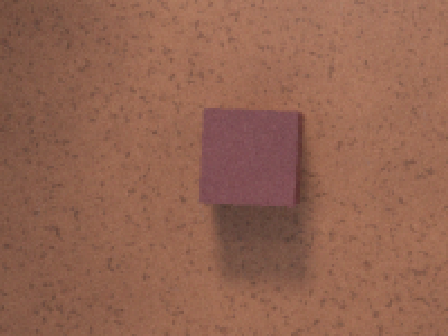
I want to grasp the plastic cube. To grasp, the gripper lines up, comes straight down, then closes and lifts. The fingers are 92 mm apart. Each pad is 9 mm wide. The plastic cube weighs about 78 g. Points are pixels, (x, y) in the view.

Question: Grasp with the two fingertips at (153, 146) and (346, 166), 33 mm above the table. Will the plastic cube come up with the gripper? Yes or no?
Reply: Yes
